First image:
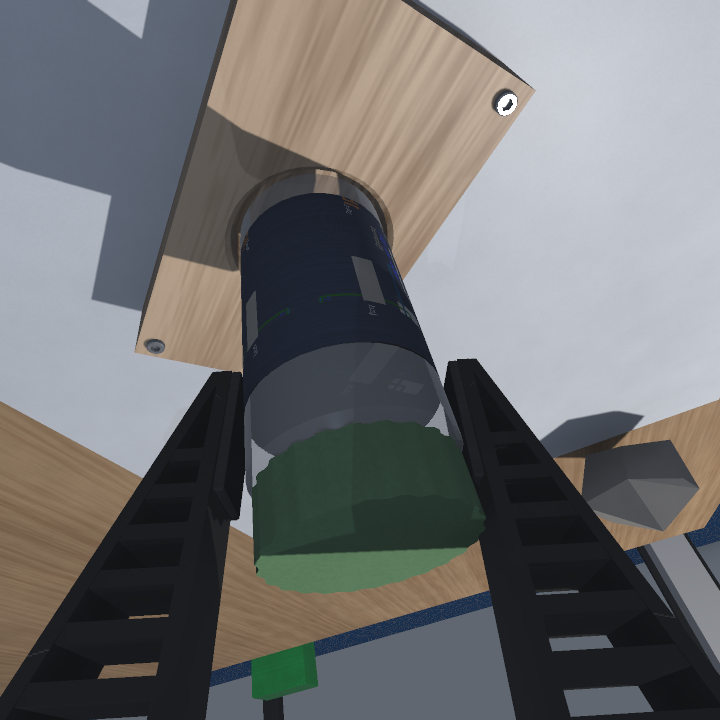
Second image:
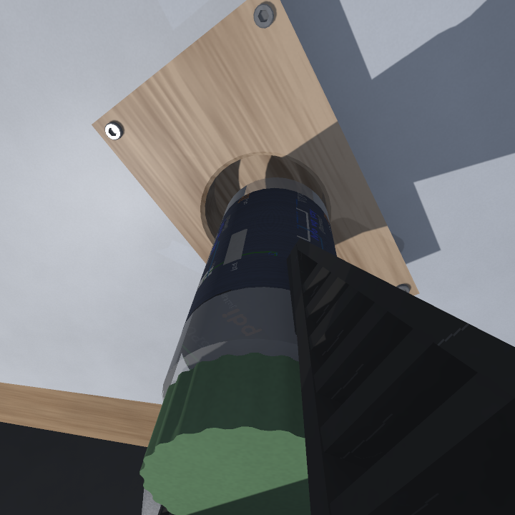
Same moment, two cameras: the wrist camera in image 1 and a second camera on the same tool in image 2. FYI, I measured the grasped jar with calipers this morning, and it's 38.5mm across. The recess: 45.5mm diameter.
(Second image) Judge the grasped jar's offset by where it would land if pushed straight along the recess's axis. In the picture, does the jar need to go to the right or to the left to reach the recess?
It needs to go to the left.

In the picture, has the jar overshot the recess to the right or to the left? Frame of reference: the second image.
It has overshot to the right.

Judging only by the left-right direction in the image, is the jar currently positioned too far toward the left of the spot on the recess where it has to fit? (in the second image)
No

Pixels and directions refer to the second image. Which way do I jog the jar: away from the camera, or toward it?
toward

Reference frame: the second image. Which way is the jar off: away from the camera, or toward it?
away

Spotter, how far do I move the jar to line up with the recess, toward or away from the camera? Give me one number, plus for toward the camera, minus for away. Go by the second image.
+2.1 mm
